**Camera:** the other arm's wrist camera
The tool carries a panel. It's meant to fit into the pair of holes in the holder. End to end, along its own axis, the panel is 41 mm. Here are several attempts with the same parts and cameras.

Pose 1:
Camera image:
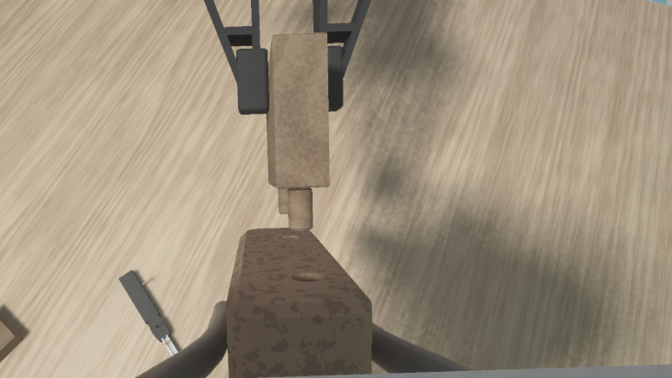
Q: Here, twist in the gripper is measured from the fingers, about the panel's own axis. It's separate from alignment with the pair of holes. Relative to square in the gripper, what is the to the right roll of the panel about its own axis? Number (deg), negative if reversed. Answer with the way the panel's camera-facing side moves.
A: 0
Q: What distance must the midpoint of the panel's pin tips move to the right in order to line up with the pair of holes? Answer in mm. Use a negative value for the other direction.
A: 1
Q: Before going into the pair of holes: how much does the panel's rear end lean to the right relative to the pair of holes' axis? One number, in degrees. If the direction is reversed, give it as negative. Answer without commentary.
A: 0
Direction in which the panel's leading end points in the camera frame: [0.04, 0.99, 0.12]

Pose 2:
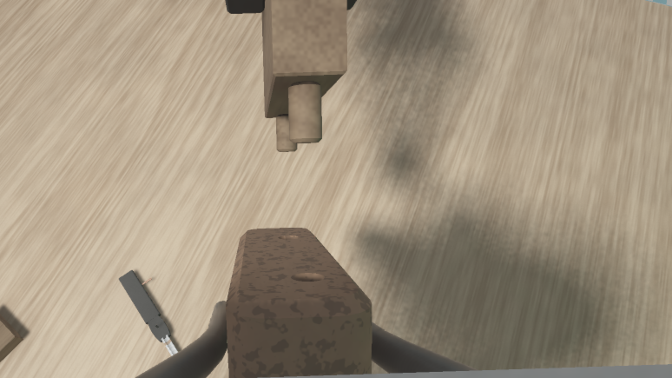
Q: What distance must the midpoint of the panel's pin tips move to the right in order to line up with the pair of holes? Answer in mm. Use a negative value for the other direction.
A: 0
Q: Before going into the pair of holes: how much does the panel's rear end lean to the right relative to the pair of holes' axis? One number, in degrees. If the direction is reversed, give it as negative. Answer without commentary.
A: 0
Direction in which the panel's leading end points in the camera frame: [0.03, 0.99, 0.15]

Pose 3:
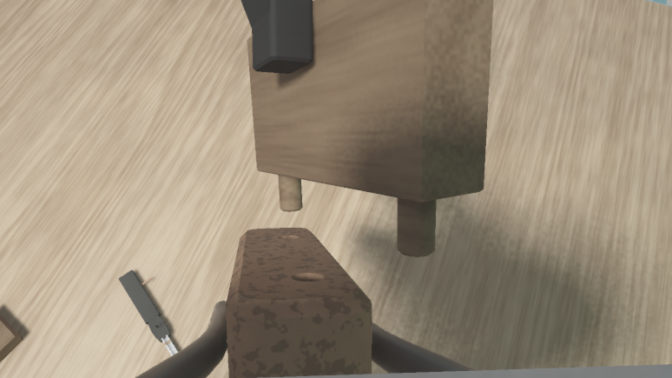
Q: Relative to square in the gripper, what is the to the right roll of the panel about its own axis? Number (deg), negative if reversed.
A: 0
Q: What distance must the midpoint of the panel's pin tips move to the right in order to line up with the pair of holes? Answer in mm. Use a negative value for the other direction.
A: -9
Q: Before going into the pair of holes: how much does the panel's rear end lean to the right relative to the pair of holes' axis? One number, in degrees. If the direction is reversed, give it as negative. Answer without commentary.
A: -2
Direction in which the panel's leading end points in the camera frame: [0.08, 0.97, 0.24]

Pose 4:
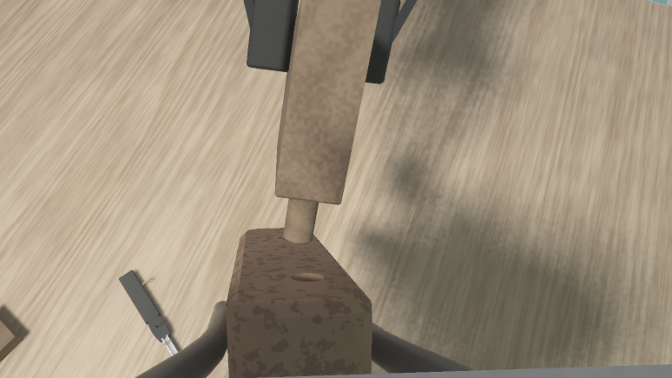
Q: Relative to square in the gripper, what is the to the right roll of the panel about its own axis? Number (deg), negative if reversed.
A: 10
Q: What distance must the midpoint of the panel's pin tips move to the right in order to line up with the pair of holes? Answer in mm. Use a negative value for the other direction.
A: 0
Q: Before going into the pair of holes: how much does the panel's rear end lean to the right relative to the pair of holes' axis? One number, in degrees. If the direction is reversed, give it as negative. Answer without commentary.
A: 10
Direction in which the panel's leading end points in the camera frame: [-0.12, 0.93, 0.34]

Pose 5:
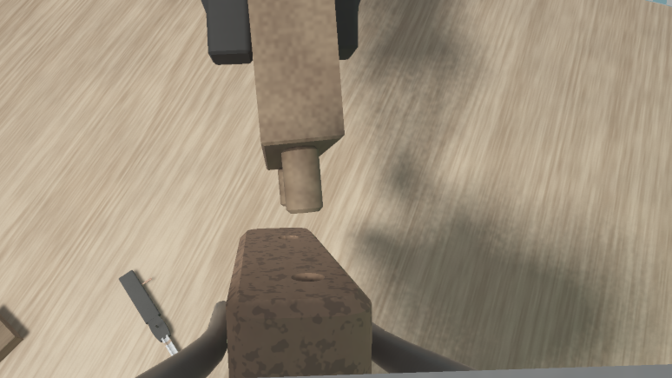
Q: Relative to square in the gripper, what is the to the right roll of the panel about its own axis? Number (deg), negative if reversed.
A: 0
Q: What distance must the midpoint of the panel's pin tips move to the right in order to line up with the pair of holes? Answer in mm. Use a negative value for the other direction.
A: 0
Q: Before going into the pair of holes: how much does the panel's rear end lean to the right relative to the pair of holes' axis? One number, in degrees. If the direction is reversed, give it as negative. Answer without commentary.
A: -4
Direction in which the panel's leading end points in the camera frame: [0.09, 0.99, 0.08]

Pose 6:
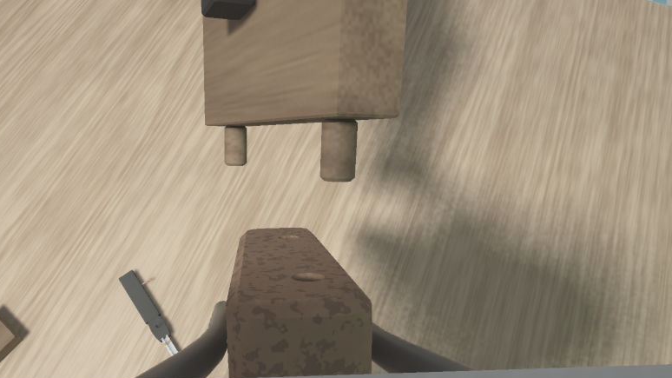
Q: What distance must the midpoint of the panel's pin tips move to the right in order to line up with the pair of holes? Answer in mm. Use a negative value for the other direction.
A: 4
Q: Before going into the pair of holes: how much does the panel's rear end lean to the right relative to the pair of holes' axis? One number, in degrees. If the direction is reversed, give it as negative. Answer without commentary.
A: 2
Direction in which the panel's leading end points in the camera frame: [-0.01, 0.98, 0.21]

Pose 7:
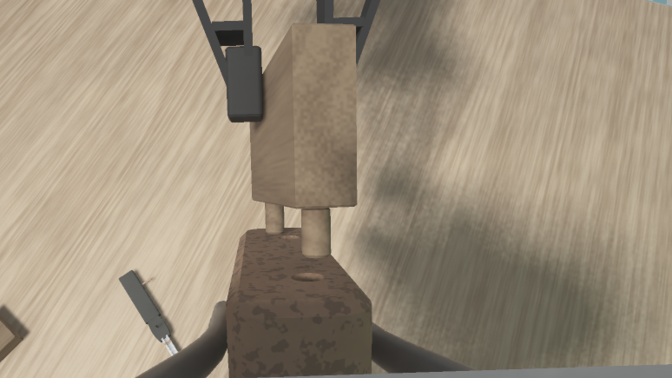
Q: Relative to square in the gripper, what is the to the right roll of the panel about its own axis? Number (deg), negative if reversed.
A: 8
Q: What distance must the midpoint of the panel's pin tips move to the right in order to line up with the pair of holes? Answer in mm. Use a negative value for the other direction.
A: 1
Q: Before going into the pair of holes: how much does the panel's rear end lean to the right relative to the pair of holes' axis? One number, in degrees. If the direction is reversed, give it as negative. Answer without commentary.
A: 0
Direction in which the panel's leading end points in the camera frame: [0.03, 0.99, 0.10]

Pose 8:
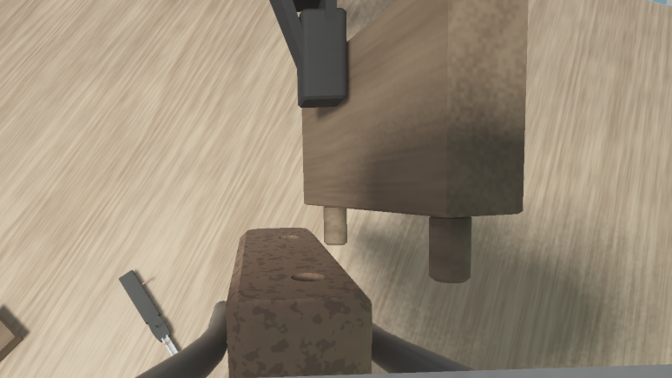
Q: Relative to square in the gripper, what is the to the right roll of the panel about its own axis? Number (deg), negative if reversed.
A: 12
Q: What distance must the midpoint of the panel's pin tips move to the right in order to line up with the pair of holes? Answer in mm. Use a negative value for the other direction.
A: -17
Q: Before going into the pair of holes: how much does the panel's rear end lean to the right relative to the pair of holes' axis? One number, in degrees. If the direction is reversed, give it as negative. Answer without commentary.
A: -1
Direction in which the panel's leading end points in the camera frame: [0.03, 0.99, 0.10]
